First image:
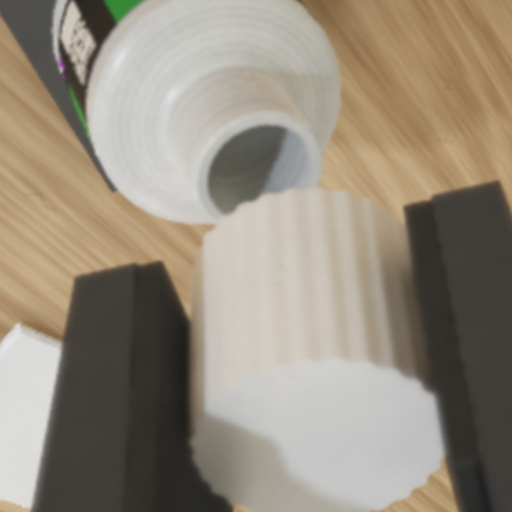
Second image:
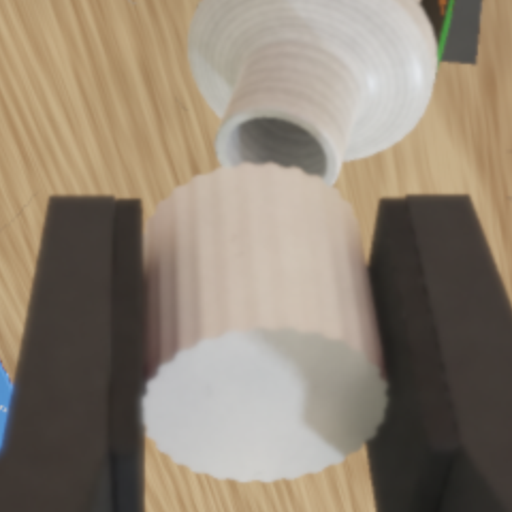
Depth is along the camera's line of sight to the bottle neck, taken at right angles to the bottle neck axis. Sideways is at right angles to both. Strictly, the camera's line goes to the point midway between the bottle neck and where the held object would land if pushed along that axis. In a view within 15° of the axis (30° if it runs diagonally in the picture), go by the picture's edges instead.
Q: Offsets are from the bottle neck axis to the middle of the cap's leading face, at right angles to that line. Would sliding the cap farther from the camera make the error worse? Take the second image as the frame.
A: No

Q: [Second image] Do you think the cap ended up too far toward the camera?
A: Yes

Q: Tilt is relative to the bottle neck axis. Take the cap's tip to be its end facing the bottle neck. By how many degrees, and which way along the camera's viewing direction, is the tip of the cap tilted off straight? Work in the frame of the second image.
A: 8° away from the camera

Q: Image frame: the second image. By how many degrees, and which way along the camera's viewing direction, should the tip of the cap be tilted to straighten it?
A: 8° toward the camera

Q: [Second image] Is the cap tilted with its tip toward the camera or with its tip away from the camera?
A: It's tilted 8° with its tip away from the camera.

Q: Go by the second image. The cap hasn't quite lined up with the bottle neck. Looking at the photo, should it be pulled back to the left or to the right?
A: It should be pulled back to the left.

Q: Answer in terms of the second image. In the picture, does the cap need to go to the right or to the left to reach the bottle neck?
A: It needs to go to the left.

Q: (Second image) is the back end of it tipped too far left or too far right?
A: right

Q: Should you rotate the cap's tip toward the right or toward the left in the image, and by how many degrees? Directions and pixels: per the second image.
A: Toward the right, 16°

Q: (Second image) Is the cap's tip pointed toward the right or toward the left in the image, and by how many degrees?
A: Toward the left, 16°
